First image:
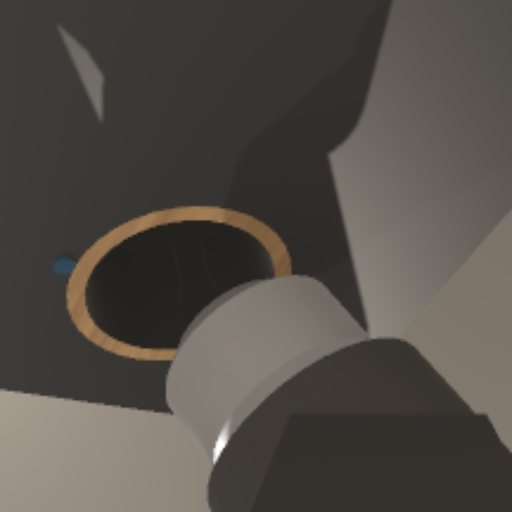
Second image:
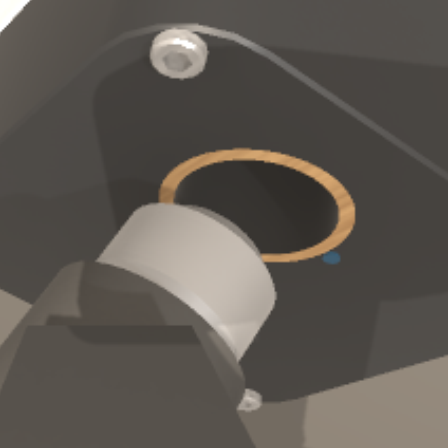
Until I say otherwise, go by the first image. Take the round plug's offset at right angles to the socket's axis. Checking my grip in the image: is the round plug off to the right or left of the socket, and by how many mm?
Right, 4.1 mm
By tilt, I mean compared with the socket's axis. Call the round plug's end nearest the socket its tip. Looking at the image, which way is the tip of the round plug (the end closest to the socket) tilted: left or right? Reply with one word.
left
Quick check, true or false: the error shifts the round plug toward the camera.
False
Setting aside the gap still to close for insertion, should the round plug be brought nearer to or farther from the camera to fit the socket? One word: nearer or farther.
nearer
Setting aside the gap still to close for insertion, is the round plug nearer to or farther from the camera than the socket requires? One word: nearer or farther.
farther
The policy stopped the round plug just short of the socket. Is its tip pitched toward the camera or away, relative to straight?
Its tip is pitched toward the camera.
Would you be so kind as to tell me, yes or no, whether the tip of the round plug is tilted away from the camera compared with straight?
No
